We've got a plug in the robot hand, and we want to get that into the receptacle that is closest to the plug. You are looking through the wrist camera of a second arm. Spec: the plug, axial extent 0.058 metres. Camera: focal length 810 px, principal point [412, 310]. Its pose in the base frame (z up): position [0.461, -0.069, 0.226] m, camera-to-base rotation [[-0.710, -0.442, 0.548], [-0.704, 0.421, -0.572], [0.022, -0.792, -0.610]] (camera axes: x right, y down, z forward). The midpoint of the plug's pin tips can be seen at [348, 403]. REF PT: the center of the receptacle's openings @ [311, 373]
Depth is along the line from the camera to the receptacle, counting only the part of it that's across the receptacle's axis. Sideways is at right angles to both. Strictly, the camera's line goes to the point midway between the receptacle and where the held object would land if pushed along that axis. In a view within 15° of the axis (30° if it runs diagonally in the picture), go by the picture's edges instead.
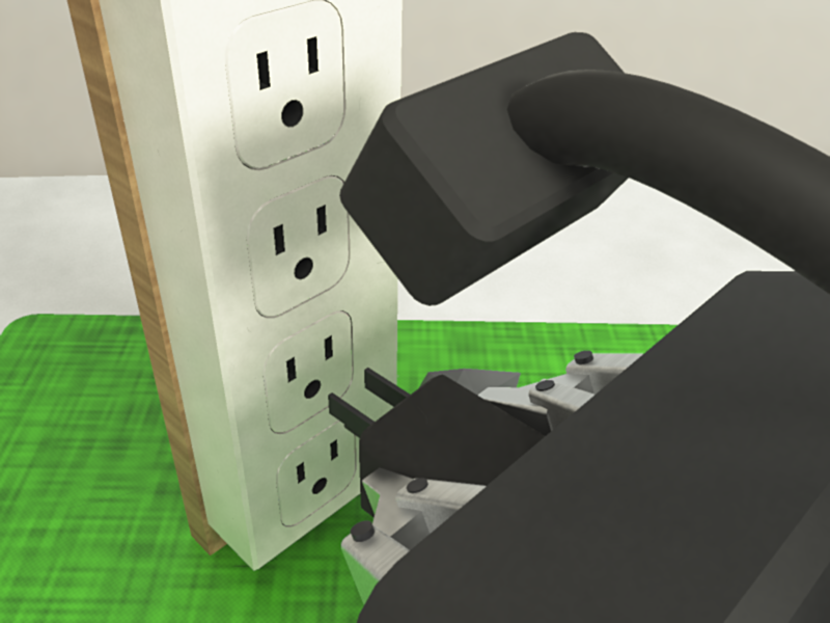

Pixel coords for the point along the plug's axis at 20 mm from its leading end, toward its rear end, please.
[405, 443]

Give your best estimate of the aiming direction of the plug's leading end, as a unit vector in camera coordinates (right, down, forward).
[-0.74, -0.42, 0.52]

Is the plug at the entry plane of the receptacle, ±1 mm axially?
No

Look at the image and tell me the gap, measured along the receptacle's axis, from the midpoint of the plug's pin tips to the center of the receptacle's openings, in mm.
15.5

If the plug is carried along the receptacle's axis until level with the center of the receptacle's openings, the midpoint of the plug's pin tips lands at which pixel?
[309, 374]

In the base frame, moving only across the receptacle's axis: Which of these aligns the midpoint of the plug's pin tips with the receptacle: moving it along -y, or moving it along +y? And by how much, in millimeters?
0.5 mm -y

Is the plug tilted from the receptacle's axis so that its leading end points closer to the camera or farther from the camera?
Closer

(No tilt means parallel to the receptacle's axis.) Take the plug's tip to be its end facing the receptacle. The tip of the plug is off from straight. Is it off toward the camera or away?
toward

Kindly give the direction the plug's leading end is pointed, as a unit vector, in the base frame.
[1.00, 0.05, 0.00]

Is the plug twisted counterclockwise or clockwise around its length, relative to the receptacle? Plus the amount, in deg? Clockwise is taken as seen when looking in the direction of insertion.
0°

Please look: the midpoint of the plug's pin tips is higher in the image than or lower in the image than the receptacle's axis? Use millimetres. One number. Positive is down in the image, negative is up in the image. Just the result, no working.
0.5

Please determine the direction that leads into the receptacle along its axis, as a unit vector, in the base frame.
[1.00, 0.00, 0.00]

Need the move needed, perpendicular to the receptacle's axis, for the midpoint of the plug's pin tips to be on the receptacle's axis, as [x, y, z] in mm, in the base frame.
[0.0, -0.5, 0.2]

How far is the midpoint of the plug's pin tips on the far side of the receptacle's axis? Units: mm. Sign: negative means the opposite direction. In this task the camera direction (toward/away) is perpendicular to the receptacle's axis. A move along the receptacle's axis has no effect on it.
-0.1

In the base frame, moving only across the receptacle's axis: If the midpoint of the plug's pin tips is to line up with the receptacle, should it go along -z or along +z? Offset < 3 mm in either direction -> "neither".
neither
